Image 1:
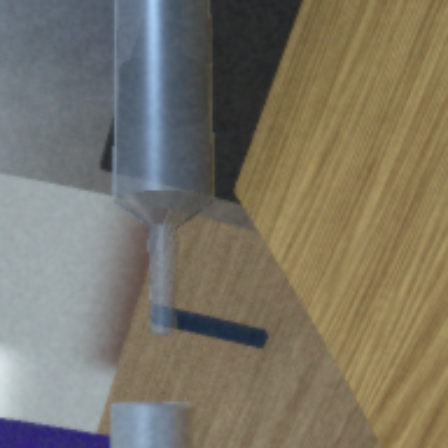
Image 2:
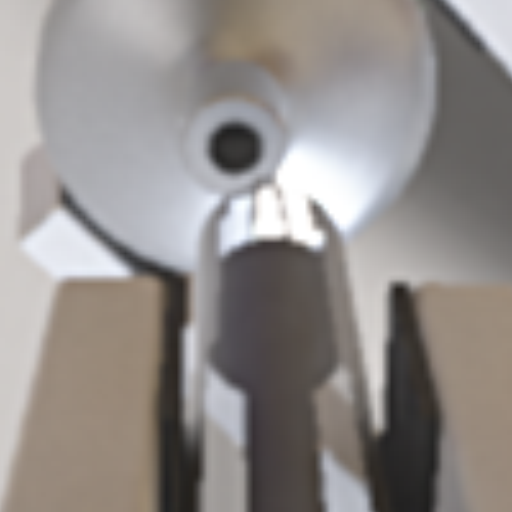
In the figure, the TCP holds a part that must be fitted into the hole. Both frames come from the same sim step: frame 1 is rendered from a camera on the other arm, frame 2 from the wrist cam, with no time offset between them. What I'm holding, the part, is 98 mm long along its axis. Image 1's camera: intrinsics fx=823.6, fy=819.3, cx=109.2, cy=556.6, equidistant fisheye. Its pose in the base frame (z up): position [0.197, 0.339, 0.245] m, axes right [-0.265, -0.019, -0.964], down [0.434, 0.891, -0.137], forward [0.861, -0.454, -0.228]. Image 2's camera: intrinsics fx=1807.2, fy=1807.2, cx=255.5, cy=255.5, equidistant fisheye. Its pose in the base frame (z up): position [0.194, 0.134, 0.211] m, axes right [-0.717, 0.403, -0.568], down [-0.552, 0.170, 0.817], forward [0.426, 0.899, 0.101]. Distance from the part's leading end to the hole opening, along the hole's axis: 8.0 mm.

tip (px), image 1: (163, 334)
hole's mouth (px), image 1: (152, 402)
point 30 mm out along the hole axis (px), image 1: (153, 158)
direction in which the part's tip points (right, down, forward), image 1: [-0.01, 0.98, 0.20]
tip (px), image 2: (266, 190)
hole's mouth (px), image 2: (235, 148)
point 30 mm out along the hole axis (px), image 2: (236, 261)
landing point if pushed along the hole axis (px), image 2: (265, 163)
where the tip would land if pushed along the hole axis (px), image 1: (162, 403)
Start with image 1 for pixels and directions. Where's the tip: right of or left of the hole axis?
right
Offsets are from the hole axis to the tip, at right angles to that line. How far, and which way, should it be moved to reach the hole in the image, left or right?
1 mm left
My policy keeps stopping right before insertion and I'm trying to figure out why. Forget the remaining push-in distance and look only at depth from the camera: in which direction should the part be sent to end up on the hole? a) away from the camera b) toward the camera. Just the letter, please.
a
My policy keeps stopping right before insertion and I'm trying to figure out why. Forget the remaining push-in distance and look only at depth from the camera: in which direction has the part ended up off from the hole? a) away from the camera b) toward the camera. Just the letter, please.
b
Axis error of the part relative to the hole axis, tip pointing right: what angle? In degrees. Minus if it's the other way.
0
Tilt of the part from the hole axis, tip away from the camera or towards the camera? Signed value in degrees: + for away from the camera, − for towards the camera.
0
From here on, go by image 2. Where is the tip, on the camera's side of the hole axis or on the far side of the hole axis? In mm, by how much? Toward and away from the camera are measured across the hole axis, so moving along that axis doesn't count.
far side, 2 mm
